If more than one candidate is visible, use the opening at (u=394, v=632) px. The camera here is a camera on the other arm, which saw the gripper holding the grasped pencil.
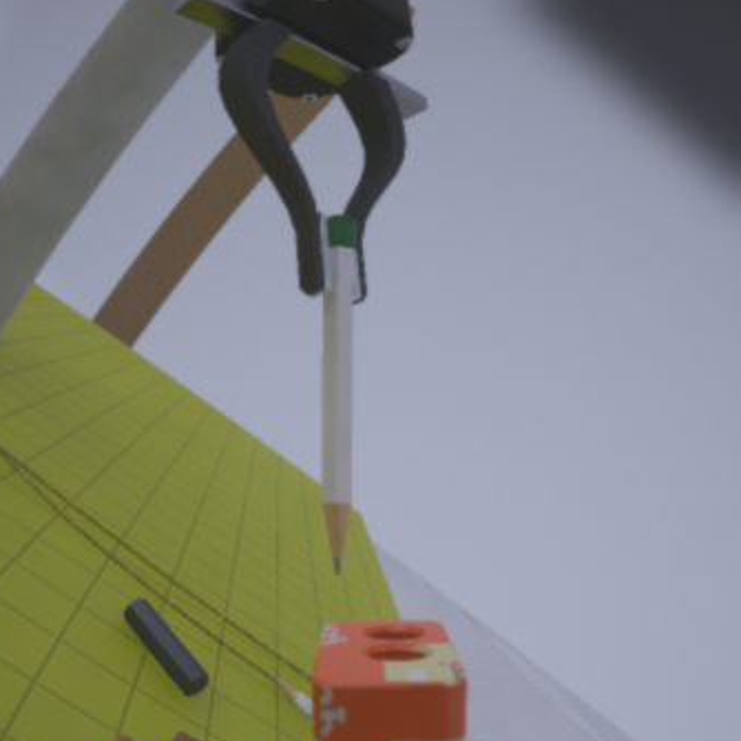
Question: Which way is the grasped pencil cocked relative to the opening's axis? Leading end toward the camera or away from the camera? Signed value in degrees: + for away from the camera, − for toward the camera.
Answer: -3.8

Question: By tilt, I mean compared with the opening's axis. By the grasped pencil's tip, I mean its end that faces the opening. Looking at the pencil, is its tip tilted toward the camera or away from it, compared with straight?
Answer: toward

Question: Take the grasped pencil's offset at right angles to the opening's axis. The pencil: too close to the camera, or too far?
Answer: Too far

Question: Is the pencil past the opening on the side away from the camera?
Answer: Yes

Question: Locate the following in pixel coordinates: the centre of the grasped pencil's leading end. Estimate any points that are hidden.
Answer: (337, 575)

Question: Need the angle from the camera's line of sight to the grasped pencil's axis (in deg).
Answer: 84.8

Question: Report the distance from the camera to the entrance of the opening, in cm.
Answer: 15.3 cm

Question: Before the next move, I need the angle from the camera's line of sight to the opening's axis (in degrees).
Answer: 76.6

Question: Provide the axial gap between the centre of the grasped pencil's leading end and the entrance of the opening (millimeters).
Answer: 5

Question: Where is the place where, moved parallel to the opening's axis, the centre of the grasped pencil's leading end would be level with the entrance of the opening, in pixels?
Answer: (337, 593)
